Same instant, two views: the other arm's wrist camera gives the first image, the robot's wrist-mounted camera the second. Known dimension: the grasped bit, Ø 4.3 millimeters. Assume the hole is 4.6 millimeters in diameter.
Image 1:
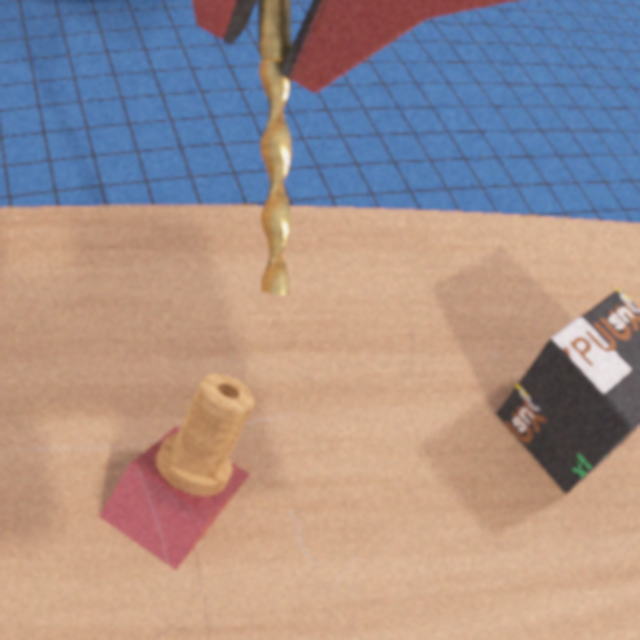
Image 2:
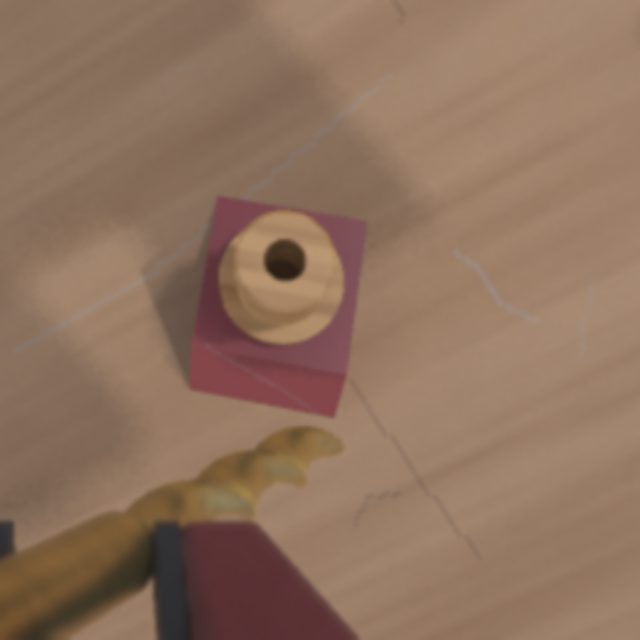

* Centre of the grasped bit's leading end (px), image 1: (274, 291)
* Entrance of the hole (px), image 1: (228, 390)
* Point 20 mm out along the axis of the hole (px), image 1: (269, 301)
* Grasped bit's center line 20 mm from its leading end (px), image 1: (276, 165)
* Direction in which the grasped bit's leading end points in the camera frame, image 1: [0.07, 0.80, 0.59]
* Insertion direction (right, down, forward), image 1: [-0.30, 0.77, 0.56]
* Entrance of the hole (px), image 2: (284, 260)
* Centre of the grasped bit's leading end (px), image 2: (317, 444)
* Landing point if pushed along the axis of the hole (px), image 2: (301, 442)
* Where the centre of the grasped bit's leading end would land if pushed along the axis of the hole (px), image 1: (204, 443)

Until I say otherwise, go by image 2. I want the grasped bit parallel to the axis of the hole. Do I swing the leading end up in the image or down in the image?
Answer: Down

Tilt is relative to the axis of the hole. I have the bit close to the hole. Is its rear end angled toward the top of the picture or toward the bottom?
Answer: Bottom

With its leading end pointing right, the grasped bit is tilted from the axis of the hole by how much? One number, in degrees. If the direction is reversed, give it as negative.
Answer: 19.9

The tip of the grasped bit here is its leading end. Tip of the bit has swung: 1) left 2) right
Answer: 2

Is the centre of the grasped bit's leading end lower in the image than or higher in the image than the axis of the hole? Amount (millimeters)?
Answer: 18.5 mm lower

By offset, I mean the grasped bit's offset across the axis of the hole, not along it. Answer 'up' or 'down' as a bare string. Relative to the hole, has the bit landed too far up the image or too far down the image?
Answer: down

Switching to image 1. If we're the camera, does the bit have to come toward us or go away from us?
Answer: away from us

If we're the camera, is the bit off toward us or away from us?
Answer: toward us

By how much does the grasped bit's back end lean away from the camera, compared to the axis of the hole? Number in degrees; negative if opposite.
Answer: -7.9
